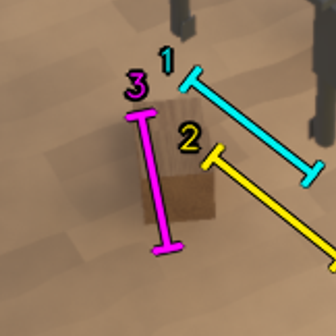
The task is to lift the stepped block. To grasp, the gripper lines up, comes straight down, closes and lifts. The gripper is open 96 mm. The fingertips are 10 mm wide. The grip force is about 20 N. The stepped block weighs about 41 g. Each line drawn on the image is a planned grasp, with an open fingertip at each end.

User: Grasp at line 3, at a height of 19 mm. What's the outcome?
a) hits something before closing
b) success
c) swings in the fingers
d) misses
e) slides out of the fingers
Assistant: b
